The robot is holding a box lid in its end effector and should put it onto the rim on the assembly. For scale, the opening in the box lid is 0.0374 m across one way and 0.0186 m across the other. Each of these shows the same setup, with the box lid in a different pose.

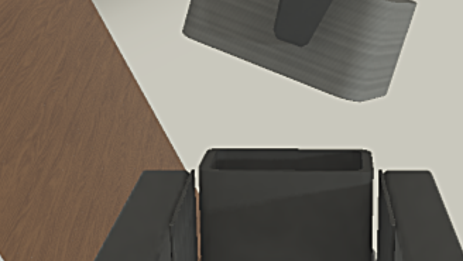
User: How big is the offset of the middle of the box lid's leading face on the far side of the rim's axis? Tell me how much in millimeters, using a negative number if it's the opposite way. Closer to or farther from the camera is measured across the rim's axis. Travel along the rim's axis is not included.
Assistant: -2.3

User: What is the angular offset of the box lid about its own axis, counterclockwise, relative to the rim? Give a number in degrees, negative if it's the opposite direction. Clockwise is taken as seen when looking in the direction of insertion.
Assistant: -22

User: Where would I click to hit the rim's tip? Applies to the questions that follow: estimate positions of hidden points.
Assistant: (287, 159)

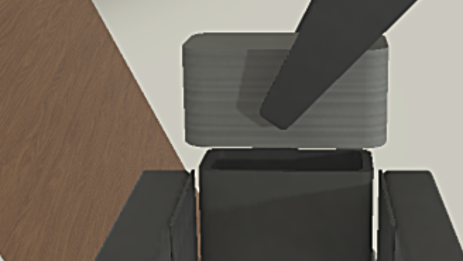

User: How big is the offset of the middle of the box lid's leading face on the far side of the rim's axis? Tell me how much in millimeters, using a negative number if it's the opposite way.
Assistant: 0.0

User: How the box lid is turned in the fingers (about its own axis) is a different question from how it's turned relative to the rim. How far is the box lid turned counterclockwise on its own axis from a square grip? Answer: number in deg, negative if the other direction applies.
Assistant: 0

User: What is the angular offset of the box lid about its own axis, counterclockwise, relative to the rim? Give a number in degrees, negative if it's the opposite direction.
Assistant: 0

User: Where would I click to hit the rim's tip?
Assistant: (287, 159)

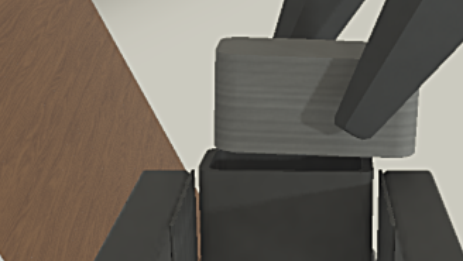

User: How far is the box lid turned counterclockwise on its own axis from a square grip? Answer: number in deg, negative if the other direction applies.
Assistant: -27

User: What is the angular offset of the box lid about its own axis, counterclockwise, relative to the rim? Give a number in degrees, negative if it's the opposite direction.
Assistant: +2

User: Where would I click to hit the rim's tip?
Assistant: (287, 159)

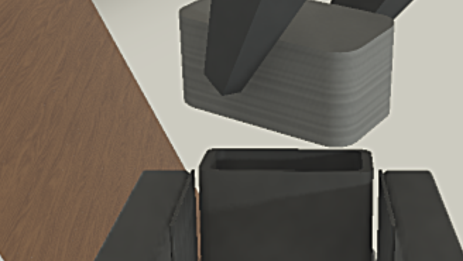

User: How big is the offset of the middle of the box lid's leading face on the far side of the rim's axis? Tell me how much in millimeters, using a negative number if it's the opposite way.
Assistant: +0.1

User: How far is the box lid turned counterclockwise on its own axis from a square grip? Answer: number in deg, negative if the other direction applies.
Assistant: +13

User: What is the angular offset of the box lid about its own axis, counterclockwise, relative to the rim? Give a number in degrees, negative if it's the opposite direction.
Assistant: -30

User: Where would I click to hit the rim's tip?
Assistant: (287, 159)

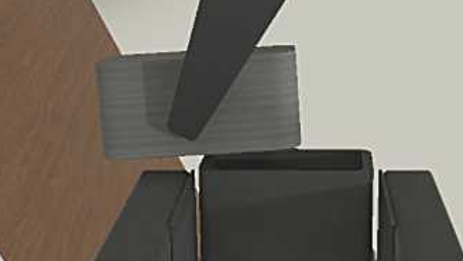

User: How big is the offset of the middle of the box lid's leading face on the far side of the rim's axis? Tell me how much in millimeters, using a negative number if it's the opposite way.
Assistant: +4.7

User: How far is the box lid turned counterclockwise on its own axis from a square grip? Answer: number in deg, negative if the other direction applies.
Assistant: +4

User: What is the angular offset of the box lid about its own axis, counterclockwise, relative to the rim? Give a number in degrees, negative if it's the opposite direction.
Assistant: +4

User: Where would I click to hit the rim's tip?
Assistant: (287, 159)

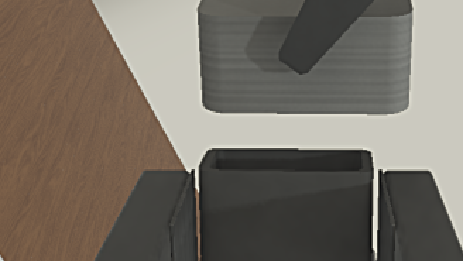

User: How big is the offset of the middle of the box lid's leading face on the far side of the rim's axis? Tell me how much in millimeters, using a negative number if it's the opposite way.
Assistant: -2.7

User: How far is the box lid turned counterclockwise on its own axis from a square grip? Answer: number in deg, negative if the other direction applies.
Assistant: 0

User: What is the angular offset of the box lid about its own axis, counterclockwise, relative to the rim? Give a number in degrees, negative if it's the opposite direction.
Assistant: 0

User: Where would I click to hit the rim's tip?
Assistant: (287, 159)

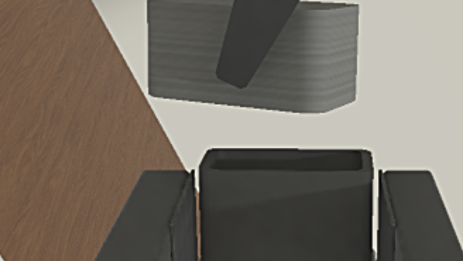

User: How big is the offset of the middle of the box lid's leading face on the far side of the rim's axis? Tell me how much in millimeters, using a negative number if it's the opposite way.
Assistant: +1.3

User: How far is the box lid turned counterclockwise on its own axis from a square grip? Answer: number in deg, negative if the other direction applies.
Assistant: -22

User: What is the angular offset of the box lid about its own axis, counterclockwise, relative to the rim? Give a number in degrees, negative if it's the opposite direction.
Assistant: -23

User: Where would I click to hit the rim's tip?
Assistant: (287, 159)

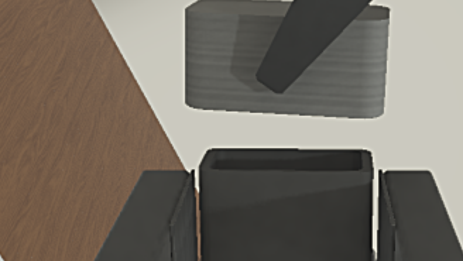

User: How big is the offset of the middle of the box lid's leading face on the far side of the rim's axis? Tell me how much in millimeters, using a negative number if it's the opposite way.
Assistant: +3.8

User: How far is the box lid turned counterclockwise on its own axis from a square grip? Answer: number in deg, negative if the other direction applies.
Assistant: 0

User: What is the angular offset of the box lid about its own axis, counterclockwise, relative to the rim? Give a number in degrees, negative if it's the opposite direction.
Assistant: -4

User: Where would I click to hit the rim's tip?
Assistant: (287, 159)
